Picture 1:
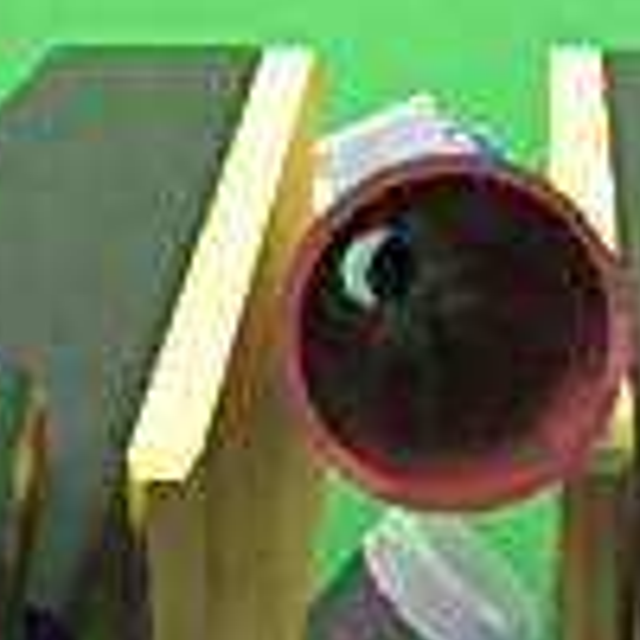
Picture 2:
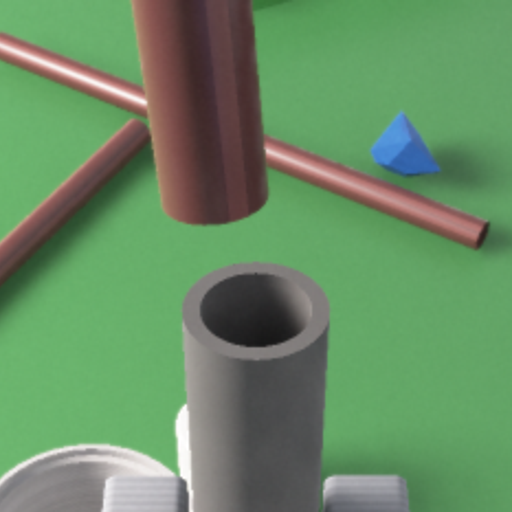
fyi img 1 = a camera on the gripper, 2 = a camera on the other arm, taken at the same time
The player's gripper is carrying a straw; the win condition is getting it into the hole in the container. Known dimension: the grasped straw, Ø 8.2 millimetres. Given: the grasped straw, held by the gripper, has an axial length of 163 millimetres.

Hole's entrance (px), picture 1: [410, 274]
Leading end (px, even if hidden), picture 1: [379, 268]
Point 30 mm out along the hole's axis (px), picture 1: [391, 321]
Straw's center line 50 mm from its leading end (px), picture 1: [386, 274]
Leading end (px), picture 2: [215, 197]
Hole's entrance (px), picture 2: [255, 309]
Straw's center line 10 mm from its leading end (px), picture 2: [200, 70]
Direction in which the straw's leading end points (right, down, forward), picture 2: [0.09, 0.73, 0.67]
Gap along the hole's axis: 12.1 mm
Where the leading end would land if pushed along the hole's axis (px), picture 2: [218, 319]
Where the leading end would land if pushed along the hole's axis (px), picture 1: [387, 252]

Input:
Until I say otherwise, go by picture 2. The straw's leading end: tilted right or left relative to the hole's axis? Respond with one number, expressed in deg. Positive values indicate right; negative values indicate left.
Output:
4.8

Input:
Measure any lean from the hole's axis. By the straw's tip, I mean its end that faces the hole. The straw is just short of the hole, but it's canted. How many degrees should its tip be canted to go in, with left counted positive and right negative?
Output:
+4.8°

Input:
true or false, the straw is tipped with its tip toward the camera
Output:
true

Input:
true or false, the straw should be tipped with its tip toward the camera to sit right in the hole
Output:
false

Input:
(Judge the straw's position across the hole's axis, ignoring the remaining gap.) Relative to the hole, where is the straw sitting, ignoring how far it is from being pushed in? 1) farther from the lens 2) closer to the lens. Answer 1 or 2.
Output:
2

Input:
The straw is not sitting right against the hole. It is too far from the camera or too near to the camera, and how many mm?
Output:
Too near to the camera, by 1.2 mm.

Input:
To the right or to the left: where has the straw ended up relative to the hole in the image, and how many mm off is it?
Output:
To the left, 3.1 mm

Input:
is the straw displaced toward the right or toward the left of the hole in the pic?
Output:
toward the left

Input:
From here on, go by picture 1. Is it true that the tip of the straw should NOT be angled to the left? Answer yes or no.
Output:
yes

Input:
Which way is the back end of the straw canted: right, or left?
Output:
It's canted right.
